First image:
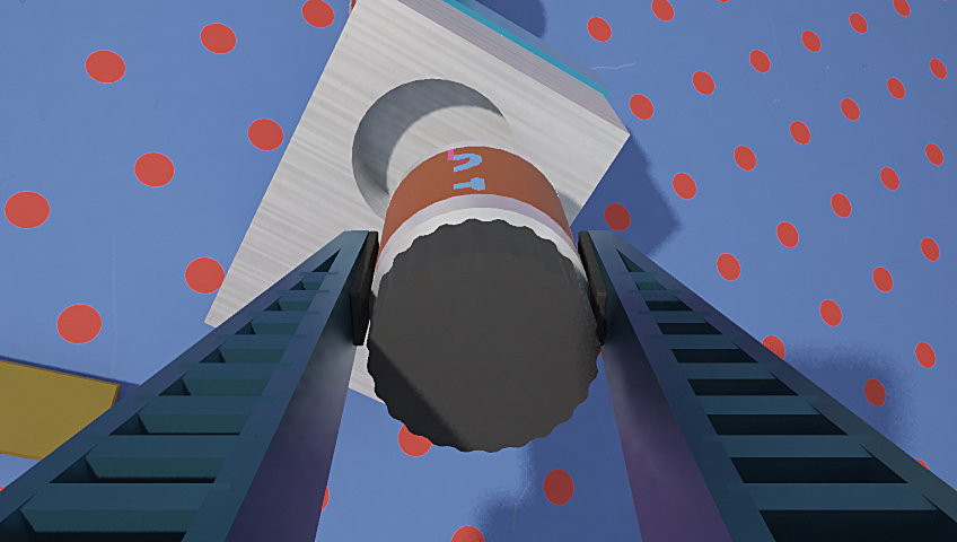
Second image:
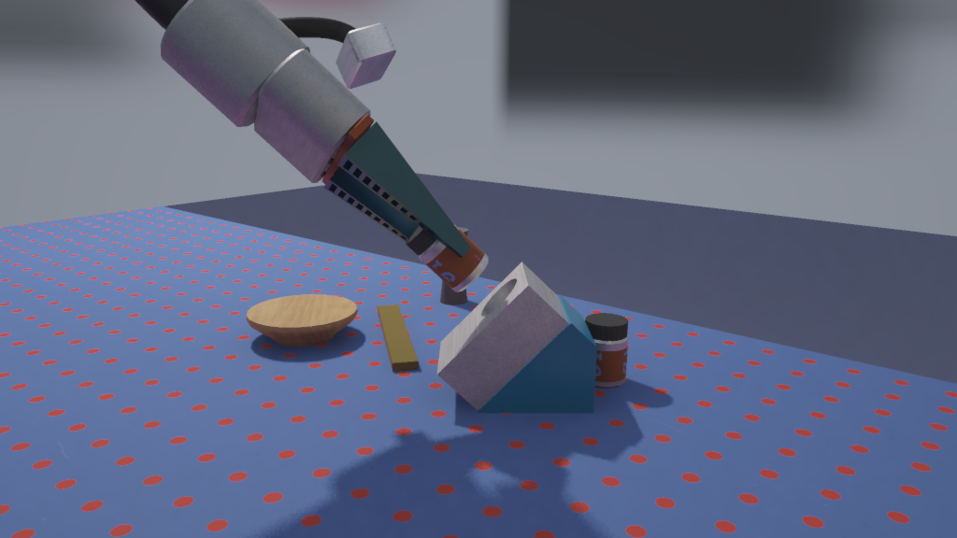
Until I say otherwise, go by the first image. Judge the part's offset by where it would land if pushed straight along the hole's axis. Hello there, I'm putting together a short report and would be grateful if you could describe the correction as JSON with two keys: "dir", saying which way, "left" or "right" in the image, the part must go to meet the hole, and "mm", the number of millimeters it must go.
{"dir": "left", "mm": 9.2}

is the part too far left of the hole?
no

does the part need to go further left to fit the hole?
yes

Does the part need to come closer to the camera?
Yes.
